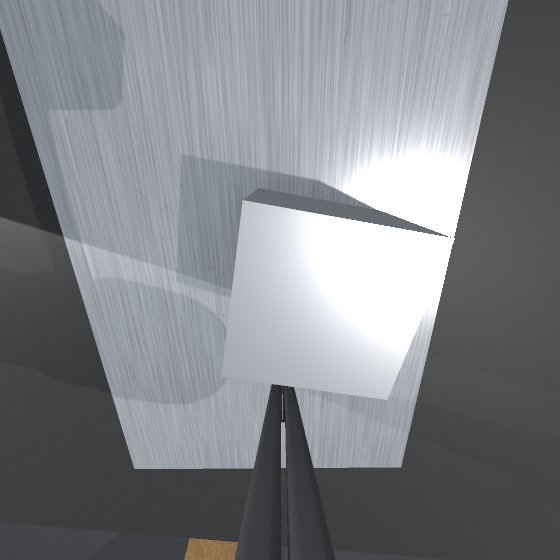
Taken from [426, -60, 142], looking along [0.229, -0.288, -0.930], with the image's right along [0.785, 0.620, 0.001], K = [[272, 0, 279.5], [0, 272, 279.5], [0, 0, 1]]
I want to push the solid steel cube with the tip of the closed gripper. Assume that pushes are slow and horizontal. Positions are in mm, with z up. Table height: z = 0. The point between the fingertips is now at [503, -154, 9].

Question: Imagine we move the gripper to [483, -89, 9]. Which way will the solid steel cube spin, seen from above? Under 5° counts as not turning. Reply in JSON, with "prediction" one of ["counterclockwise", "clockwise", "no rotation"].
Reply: {"prediction": "counterclockwise"}
